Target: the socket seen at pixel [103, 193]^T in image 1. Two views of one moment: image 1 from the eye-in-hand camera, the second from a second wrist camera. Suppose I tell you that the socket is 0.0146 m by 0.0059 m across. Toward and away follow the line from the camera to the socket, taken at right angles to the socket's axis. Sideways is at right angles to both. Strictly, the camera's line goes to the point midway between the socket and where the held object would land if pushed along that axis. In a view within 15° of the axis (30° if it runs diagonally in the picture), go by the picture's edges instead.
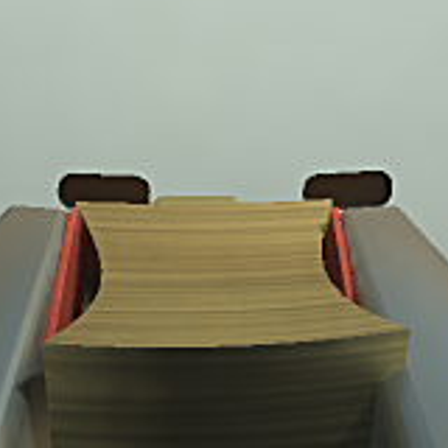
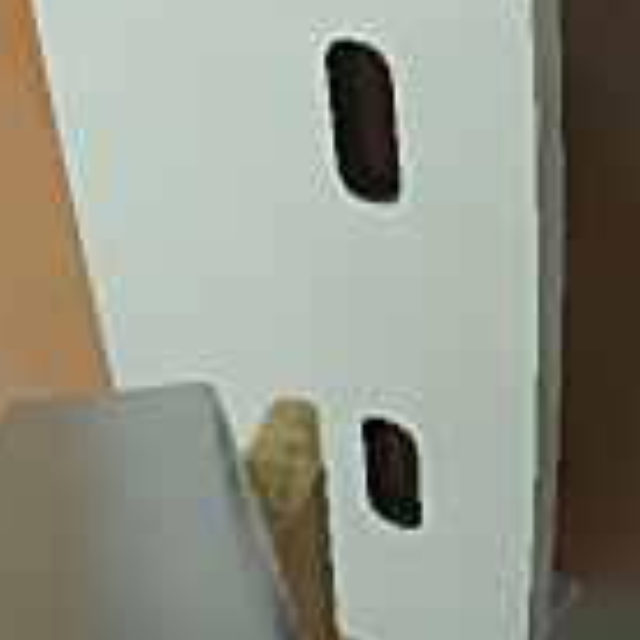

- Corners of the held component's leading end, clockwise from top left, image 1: (154, 195), (237, 195), (237, 217), (154, 218)

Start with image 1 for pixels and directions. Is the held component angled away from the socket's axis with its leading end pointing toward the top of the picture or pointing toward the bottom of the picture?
Up

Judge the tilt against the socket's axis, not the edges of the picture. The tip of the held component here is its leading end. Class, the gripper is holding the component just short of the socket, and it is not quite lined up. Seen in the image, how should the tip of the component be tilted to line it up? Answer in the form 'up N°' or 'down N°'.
down 20°

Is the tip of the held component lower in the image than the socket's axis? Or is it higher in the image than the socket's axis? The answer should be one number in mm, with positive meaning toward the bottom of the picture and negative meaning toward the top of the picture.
0.7

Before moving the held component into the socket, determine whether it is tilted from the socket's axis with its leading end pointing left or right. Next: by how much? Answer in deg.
Left, 3°

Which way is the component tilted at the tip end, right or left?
Left
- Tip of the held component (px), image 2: (299, 452)
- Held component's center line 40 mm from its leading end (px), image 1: (220, 367)
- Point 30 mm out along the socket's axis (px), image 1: (79, 211)
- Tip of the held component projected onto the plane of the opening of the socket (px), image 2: (390, 366)

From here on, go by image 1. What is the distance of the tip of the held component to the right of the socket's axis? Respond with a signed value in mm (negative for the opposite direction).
14.8

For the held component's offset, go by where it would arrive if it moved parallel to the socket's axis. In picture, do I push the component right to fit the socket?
No
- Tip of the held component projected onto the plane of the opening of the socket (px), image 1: (194, 199)
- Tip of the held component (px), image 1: (195, 207)
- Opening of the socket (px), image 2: (392, 475)

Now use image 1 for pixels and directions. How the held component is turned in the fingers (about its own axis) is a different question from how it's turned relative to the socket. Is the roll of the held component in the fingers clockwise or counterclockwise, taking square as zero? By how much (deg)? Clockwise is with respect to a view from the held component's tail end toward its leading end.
Clockwise, 1°
